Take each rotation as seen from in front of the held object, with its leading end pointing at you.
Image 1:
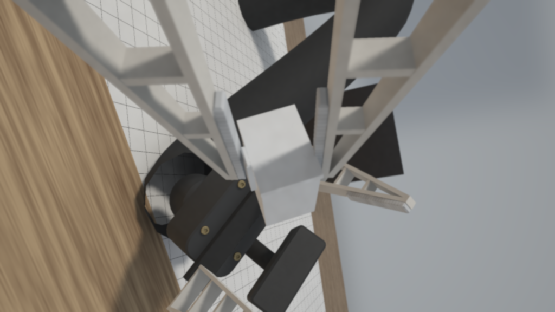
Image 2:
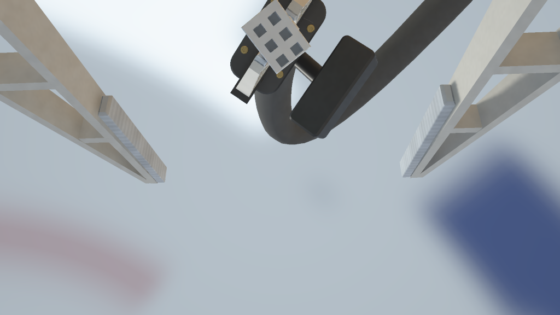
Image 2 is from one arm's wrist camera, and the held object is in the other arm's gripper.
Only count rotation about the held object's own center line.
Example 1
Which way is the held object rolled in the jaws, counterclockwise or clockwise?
Clockwise
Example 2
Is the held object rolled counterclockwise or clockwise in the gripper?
Clockwise
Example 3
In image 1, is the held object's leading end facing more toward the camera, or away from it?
Away
